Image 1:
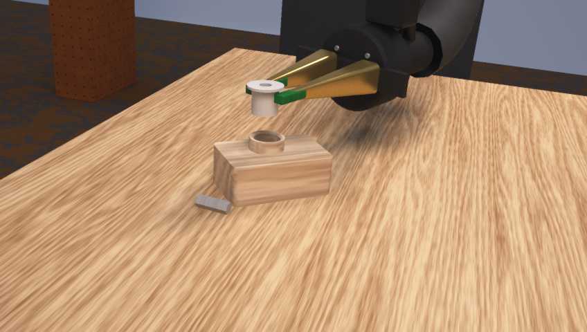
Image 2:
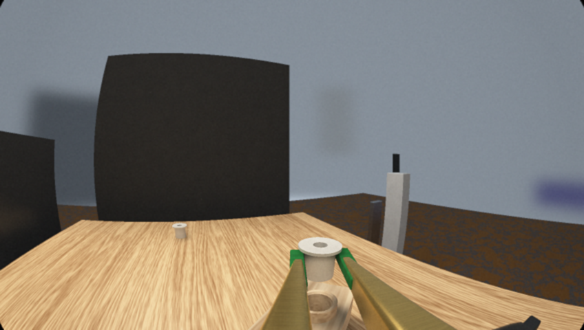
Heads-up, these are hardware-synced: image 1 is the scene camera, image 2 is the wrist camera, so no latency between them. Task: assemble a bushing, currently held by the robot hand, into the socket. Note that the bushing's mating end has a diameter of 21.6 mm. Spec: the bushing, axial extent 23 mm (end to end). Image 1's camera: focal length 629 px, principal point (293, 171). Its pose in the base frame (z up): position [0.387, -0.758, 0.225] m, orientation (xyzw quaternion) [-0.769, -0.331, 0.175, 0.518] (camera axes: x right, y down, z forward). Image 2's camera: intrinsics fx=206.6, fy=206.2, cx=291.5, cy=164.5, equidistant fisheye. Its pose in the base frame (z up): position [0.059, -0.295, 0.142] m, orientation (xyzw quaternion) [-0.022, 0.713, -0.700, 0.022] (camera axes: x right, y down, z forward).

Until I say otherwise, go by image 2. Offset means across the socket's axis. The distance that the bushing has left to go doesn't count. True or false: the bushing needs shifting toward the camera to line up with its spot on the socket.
True
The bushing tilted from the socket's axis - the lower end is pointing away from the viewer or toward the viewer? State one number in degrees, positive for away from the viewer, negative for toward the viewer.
-1
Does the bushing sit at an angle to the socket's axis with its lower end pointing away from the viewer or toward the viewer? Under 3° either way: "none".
none
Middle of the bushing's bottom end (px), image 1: (264, 112)
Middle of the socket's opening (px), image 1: (267, 136)
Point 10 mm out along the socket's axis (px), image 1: (267, 125)
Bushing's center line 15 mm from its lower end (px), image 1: (265, 94)
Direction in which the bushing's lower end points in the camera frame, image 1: [-0.04, 0.92, 0.39]
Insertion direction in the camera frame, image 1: [-0.07, 0.91, 0.40]
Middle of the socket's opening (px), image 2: (317, 300)
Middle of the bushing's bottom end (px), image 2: (318, 273)
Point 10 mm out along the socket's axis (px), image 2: (318, 290)
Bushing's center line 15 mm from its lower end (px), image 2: (319, 255)
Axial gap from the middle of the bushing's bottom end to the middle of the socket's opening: 21.4 mm
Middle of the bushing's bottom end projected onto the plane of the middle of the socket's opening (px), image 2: (316, 297)
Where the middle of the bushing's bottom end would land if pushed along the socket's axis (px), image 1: (263, 137)
